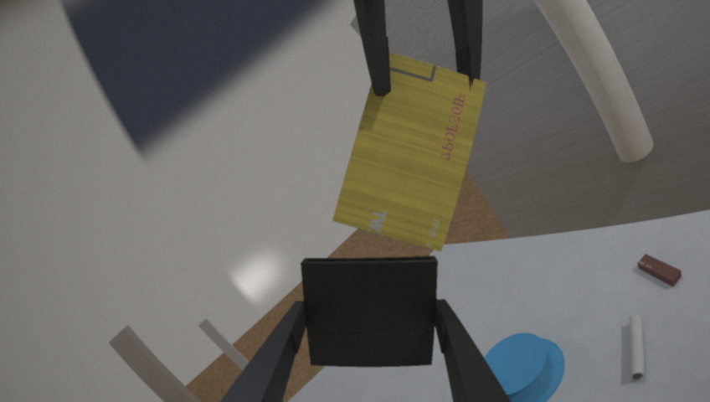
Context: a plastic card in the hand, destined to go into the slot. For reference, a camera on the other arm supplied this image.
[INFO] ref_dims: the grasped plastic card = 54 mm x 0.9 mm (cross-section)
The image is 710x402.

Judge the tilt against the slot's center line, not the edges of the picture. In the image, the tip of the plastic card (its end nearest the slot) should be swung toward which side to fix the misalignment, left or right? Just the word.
right
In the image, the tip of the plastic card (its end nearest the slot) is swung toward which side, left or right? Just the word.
left
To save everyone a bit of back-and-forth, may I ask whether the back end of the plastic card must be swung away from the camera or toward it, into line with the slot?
Toward
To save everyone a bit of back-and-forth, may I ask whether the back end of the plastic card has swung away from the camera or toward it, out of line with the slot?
Away
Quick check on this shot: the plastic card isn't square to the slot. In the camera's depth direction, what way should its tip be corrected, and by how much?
Away from the camera, 3°
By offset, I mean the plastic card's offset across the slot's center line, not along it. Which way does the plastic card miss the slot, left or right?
right
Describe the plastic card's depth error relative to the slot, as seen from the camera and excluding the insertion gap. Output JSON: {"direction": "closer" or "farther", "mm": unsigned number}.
{"direction": "farther", "mm": 9.5}
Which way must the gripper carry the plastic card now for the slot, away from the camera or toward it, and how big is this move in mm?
Toward the camera, 9.5 mm.
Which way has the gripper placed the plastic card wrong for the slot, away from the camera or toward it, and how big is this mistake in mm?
Away from the camera, 9.5 mm.
